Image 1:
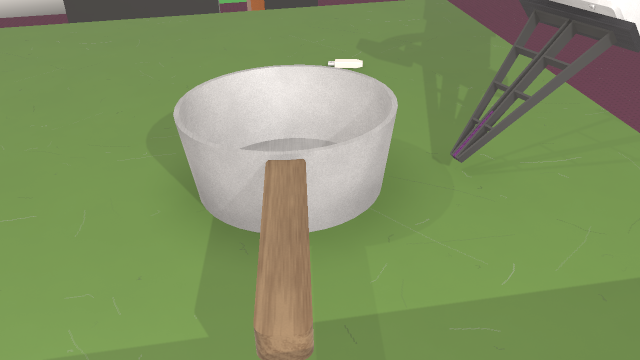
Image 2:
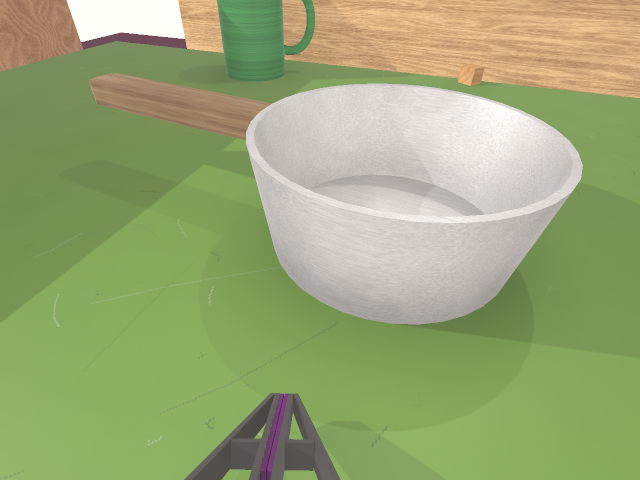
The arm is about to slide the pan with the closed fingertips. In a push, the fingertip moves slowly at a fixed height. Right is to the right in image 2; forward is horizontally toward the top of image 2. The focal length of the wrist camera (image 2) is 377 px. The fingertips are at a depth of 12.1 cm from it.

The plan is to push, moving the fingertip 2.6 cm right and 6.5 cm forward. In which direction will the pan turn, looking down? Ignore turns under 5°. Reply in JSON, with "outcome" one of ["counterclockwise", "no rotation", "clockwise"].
{"outcome": "no rotation"}

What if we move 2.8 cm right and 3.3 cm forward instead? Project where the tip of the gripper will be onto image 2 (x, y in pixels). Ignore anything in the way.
(362, 322)

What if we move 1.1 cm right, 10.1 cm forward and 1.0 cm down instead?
(318, 234)
